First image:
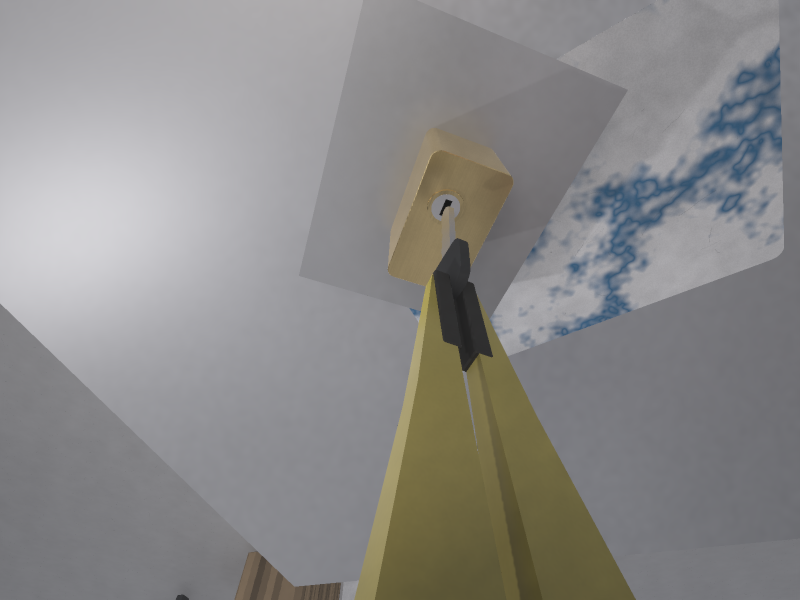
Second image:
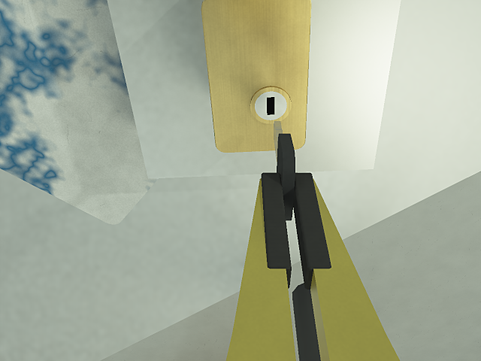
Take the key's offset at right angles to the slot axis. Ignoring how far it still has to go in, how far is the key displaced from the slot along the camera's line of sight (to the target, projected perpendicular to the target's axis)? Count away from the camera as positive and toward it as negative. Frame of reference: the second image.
+3.4 mm
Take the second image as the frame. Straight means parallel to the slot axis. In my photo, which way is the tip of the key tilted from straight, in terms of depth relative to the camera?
Away from the camera
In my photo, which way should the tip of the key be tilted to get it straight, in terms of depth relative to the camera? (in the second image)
Toward the camera
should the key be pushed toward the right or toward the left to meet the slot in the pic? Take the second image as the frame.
toward the left
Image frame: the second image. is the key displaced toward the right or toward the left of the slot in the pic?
toward the right
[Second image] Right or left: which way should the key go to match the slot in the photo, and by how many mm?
Left, 1.4 mm
